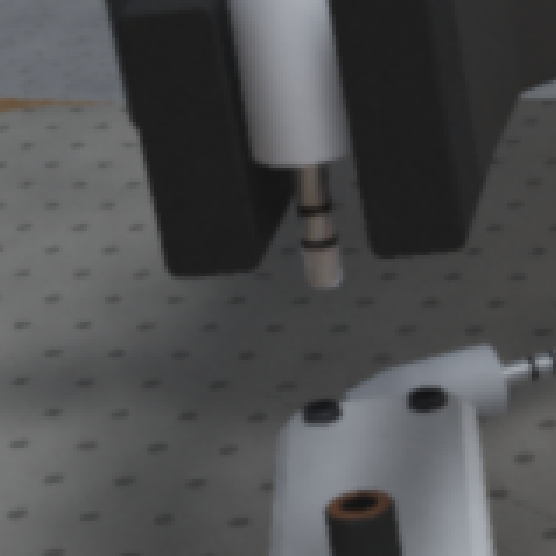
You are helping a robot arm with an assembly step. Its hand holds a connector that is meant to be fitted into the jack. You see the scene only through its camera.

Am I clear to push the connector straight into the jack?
Yes. It's lined up and straight, so guide it straight in.

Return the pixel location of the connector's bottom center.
[325, 284]

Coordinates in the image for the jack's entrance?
[359, 504]

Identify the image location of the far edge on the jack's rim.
[357, 496]

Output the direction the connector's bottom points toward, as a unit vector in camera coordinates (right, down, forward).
[0.10, 0.91, 0.40]

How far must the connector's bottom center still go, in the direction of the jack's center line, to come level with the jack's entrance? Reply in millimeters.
23.9 mm

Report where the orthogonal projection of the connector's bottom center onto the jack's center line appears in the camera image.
[325, 284]

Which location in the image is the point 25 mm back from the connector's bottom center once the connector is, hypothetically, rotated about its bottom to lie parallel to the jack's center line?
[288, 38]

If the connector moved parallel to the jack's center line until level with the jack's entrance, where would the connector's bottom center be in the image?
[359, 503]
